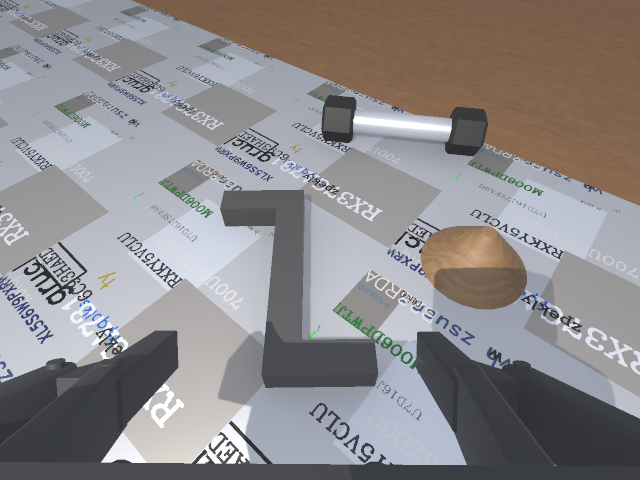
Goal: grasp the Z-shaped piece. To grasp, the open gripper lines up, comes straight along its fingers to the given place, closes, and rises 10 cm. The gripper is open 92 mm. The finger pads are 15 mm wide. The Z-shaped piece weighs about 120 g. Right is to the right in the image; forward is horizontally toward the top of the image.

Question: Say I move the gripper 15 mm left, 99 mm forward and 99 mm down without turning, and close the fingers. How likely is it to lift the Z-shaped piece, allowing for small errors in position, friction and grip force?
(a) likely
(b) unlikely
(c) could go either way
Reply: a

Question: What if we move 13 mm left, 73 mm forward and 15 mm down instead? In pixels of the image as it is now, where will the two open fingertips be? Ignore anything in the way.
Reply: (194, 231) and (364, 231)

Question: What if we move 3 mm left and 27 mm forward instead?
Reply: (185, 289) and (398, 289)

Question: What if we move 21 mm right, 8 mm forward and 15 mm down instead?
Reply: (241, 345) and (456, 346)

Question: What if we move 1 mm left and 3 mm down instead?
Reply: (176, 353) and (411, 354)
